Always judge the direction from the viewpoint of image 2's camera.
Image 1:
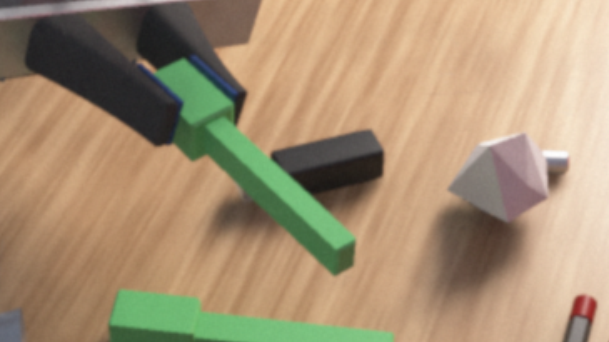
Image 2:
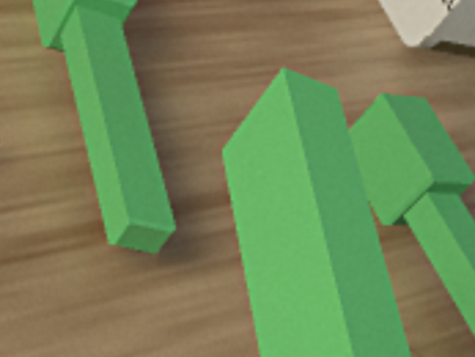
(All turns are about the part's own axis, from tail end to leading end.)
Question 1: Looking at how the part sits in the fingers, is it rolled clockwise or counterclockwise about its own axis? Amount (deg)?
20° clockwise
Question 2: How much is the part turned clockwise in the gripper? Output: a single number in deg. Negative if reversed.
20
